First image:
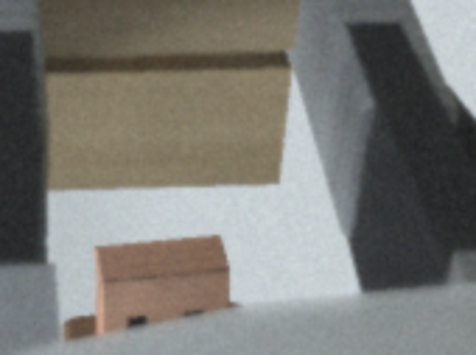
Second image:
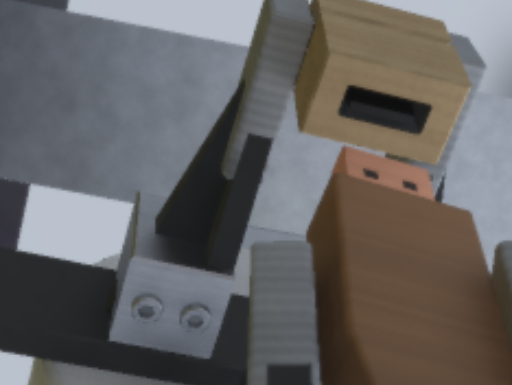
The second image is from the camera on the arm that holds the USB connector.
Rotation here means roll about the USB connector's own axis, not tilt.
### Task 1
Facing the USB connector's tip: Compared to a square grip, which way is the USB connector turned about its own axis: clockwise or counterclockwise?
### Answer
counterclockwise

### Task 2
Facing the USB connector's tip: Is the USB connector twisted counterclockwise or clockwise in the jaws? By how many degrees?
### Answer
counterclockwise, 19°

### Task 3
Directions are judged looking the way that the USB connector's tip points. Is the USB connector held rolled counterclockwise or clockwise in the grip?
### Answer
clockwise
